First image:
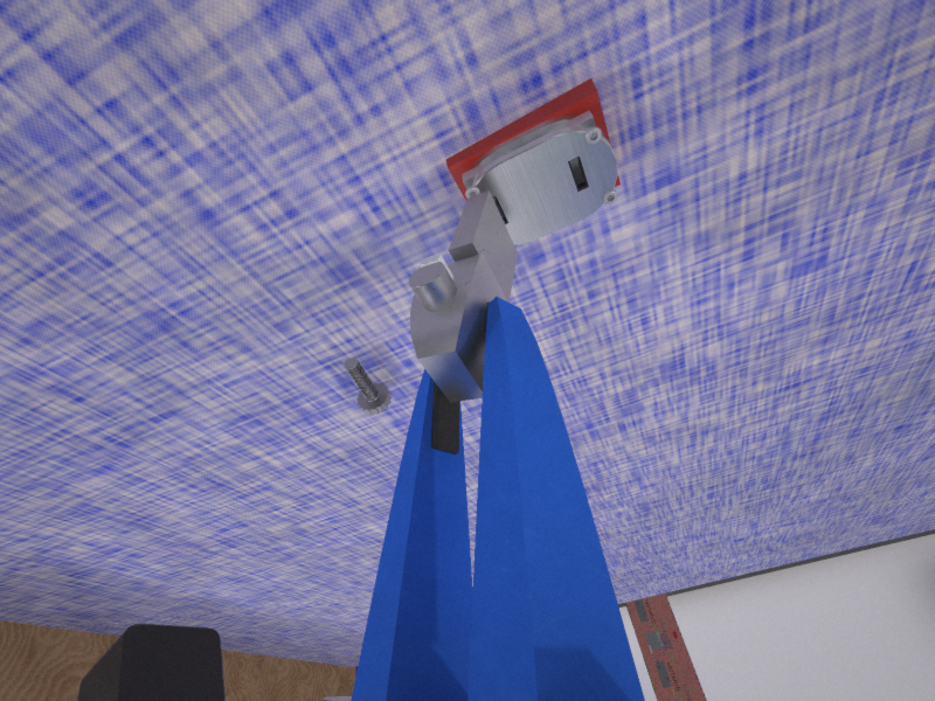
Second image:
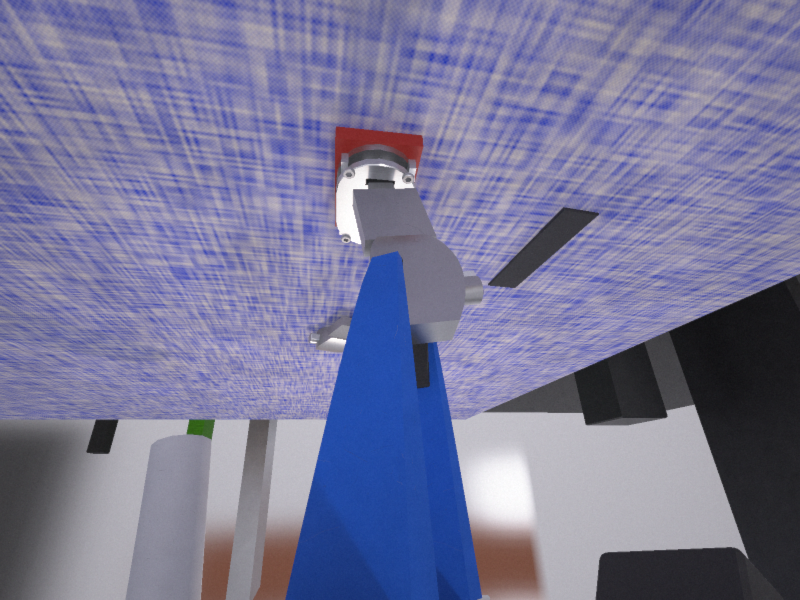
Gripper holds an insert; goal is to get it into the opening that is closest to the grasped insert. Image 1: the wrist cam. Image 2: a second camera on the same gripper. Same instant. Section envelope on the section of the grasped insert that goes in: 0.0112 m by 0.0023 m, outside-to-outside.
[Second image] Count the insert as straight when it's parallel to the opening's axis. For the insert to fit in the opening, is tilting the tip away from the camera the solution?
No
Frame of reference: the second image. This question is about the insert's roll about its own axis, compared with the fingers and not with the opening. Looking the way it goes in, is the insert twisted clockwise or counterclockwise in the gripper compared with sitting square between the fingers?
It's twisted clockwise in the gripper.
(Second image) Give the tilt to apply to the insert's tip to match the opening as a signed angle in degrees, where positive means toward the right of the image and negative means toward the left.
+10°
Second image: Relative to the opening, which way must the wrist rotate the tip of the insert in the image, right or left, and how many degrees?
Right, 10 degrees
